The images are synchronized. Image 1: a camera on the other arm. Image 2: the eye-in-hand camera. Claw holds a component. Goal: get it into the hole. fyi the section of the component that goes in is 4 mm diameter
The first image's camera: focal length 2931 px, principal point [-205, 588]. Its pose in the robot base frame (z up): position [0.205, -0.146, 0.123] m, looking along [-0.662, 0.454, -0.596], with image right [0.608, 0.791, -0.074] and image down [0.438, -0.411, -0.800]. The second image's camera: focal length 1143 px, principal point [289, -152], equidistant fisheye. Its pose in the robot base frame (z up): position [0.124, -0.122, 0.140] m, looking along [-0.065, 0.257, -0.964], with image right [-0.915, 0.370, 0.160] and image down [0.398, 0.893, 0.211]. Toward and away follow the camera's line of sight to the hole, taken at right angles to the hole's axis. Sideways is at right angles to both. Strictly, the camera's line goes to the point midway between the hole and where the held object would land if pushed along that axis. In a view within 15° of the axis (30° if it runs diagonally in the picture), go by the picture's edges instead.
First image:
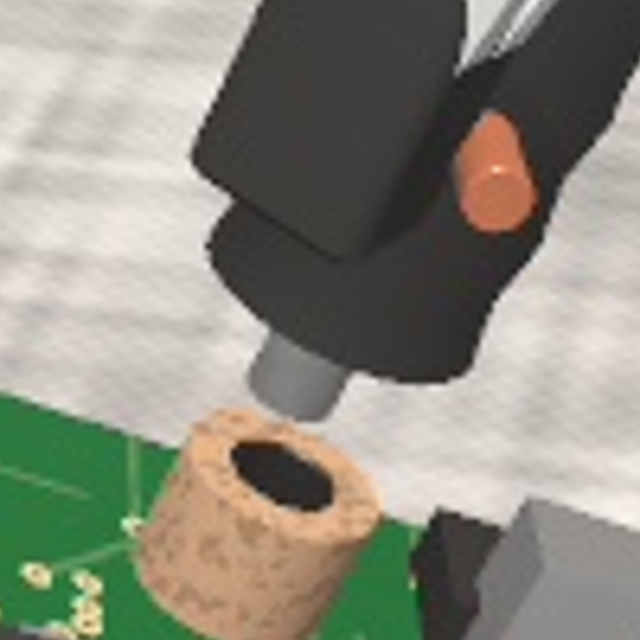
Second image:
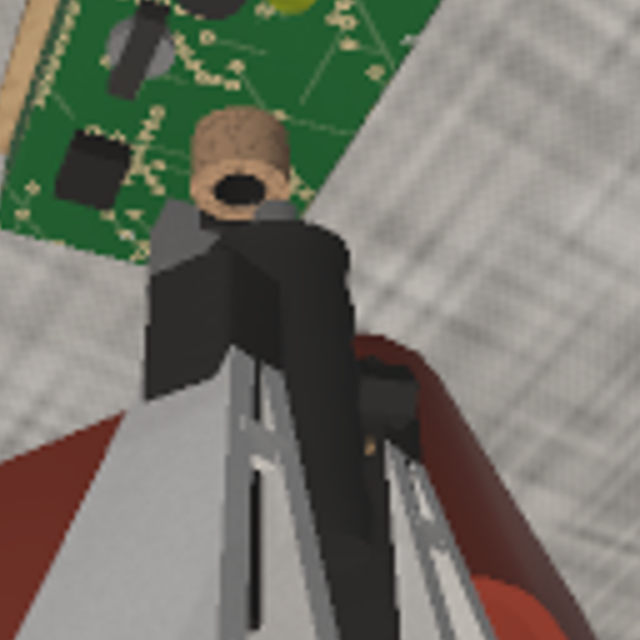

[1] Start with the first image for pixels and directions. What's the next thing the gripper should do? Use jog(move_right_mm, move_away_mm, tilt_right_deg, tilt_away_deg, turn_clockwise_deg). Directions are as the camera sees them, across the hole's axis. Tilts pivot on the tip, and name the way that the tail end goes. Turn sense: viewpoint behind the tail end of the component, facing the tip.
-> jog(1.4, -2.8, 0, -2, 0)
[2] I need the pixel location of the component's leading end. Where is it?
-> [287, 396]
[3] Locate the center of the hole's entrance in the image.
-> [283, 474]
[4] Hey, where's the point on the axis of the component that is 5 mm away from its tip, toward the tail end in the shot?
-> [338, 301]
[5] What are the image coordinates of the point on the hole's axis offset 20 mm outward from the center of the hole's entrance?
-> [498, 74]
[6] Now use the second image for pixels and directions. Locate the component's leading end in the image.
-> [275, 212]
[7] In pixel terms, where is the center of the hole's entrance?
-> [240, 191]
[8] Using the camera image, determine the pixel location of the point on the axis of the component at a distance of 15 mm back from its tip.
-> [282, 360]
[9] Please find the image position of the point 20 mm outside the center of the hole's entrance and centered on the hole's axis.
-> [238, 386]
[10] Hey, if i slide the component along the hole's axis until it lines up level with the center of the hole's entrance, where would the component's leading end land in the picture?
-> [275, 196]
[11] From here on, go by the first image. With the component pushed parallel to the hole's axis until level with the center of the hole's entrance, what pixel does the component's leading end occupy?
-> [269, 430]
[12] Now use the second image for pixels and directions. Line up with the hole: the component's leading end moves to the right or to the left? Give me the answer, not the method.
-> Left
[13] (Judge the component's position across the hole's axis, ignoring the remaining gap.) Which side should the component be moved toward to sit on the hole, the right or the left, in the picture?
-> left
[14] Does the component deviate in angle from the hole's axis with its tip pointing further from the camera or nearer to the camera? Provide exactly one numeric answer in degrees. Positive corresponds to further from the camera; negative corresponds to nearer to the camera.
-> -2
